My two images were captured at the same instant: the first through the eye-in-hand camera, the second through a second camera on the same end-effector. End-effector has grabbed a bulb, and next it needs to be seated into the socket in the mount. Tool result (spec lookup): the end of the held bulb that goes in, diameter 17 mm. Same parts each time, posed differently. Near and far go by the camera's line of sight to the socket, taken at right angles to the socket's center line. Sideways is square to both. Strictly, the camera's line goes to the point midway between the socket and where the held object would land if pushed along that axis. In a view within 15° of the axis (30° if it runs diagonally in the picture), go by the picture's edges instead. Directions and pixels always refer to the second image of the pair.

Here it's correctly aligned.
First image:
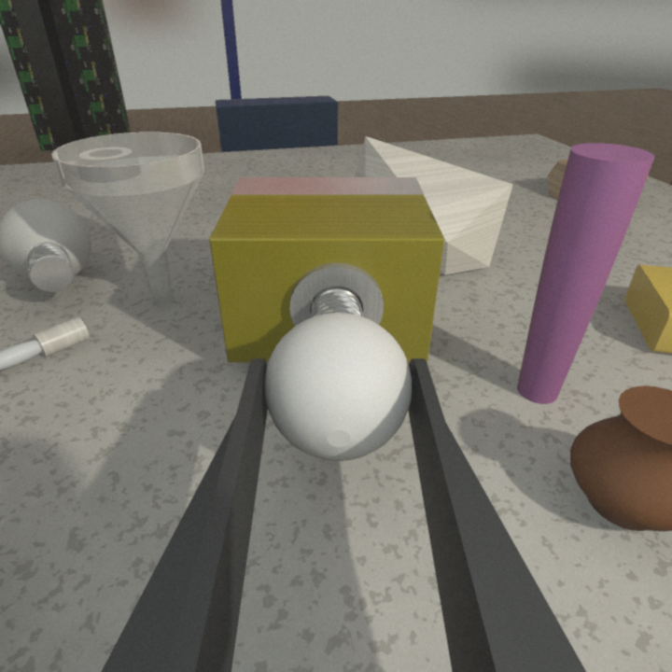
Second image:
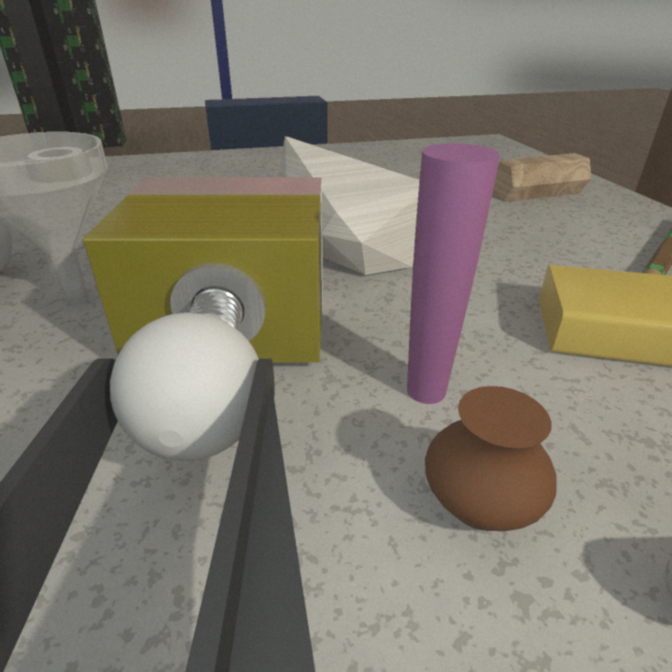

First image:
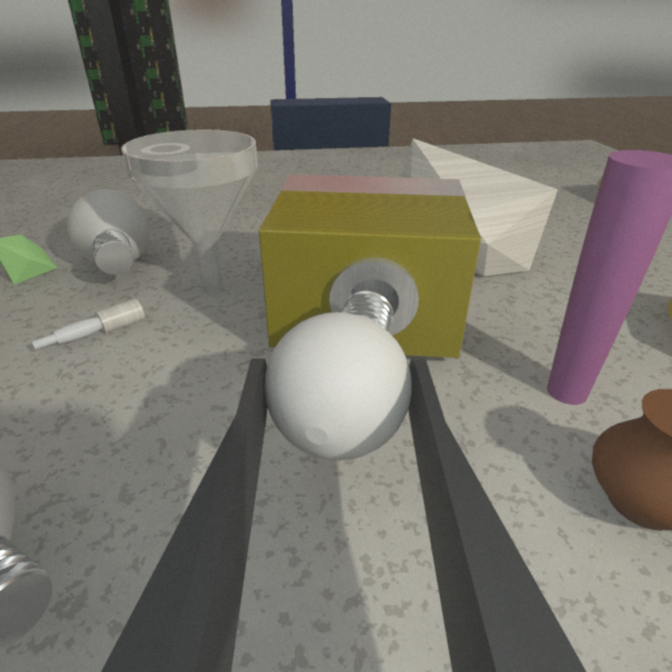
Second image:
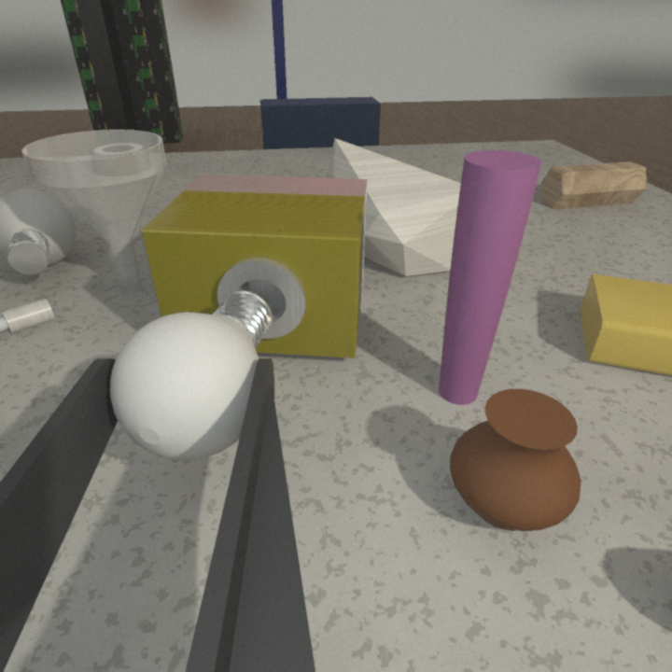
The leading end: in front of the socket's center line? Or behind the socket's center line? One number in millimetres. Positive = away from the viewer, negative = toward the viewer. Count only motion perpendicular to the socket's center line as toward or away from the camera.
-1.5

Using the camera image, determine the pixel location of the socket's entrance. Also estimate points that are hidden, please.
[261, 301]

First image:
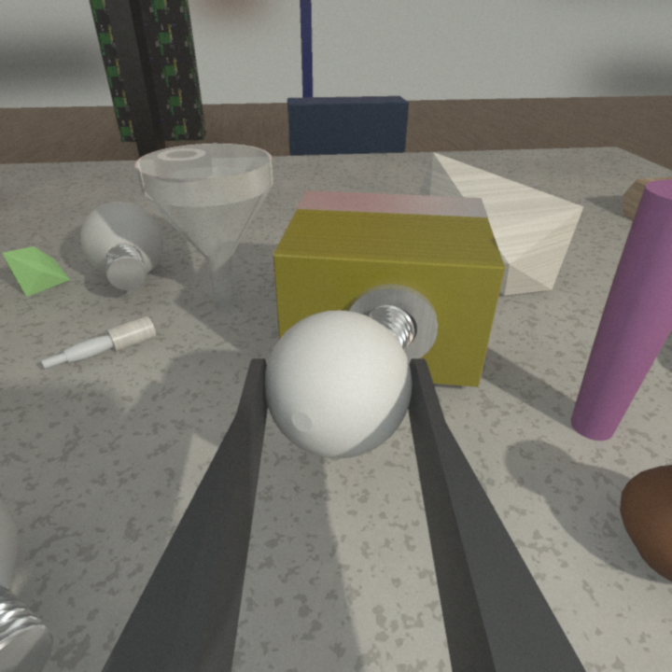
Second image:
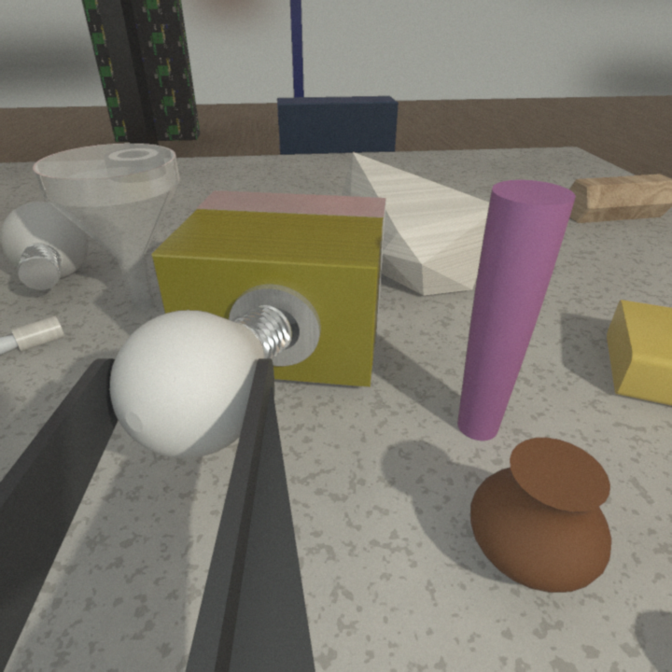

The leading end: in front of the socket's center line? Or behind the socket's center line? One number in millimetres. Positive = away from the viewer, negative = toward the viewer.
-2.2

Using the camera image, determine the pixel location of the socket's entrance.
[273, 329]

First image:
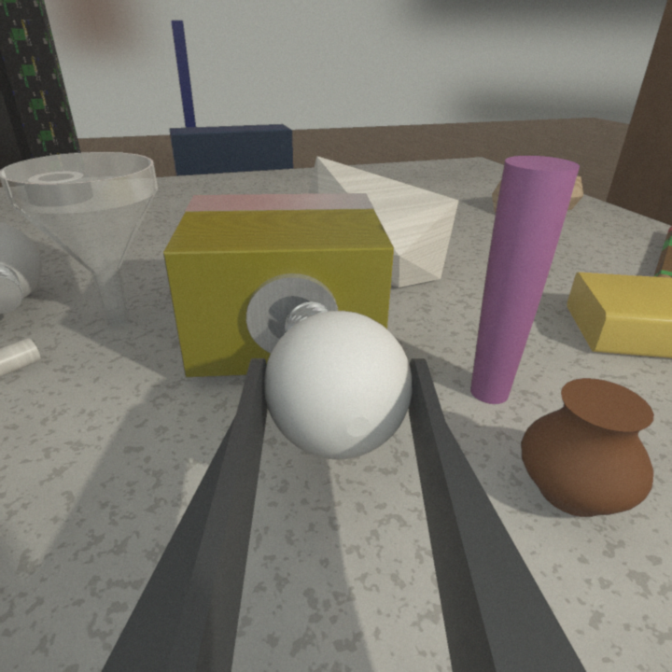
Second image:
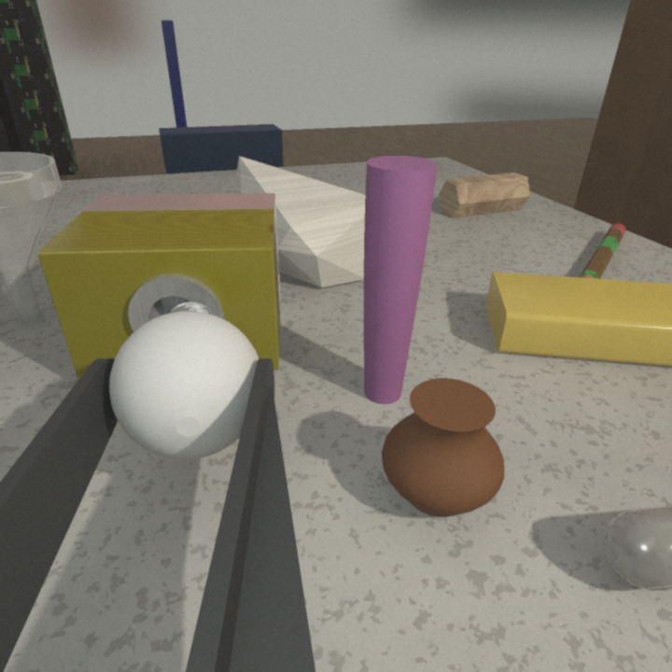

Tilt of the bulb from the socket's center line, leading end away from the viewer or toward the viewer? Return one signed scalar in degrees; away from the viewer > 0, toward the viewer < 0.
8

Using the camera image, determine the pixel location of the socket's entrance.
[176, 319]

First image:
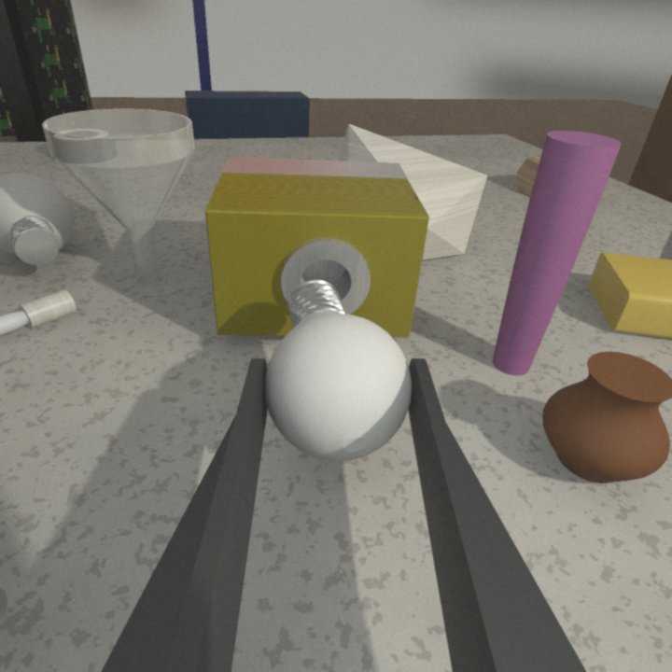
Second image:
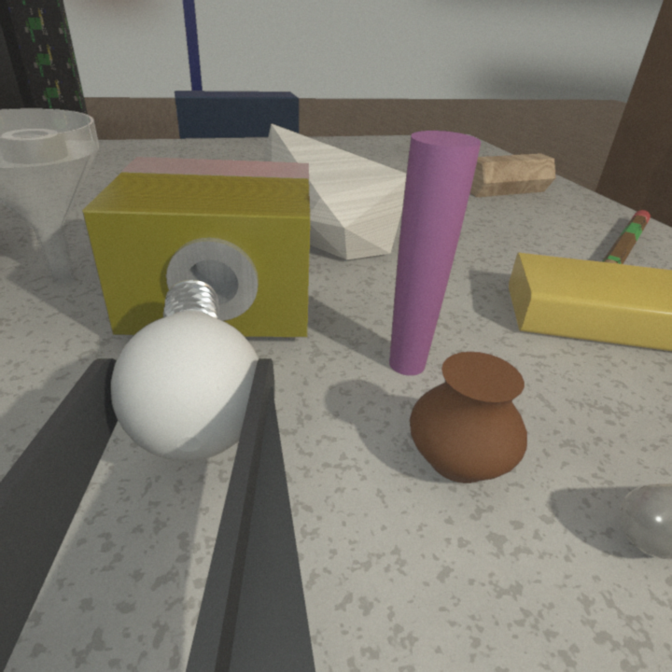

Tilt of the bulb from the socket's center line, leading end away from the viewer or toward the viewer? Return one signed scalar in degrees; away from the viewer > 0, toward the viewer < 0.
-3

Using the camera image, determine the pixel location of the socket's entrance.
[212, 283]
